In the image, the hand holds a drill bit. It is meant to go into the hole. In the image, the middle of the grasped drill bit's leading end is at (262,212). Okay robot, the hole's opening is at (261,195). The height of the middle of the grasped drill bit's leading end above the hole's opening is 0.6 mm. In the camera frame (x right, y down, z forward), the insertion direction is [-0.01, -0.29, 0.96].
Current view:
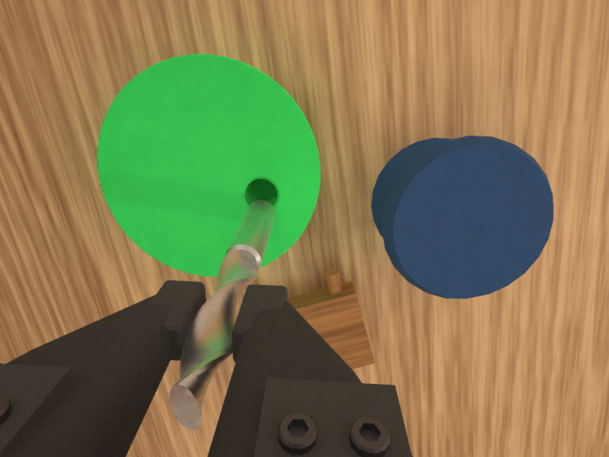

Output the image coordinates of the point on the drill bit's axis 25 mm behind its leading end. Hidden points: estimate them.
(250,242)
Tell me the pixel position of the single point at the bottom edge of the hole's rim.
(261,211)
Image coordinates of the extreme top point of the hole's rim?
(260,179)
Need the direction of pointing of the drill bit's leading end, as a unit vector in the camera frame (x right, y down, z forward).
[0.04, -0.41, 0.91]
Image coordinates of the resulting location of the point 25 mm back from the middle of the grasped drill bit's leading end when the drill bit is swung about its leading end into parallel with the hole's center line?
(253,233)
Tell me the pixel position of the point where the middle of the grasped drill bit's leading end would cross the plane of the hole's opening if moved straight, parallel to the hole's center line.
(262,211)
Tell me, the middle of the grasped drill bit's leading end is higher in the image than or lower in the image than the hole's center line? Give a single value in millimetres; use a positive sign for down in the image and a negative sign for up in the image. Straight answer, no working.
+6
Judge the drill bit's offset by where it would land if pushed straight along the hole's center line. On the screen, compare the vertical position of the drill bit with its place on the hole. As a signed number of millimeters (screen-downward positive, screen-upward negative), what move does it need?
-6 mm
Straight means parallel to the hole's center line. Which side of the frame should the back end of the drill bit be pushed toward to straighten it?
Right
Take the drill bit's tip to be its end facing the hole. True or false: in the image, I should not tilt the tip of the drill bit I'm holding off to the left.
False
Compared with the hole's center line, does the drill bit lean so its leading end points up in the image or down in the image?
Up
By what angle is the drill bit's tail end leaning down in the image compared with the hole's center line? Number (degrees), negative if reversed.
+7
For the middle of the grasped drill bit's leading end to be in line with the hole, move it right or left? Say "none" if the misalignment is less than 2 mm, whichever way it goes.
none
